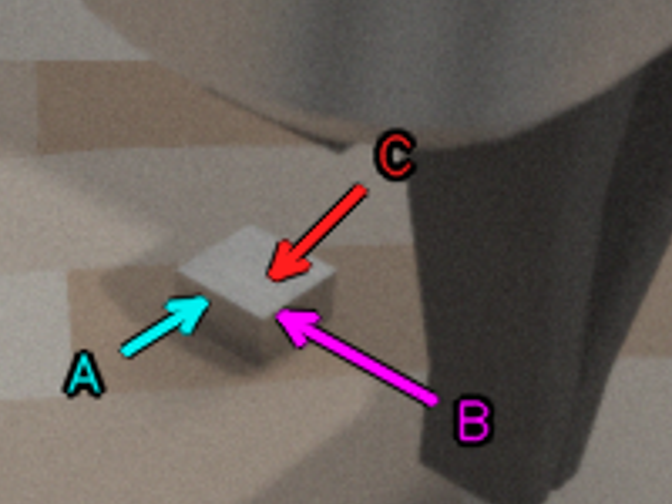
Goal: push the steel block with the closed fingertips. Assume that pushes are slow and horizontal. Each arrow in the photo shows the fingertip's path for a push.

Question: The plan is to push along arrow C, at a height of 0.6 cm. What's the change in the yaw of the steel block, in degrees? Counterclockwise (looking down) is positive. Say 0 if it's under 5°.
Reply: 0
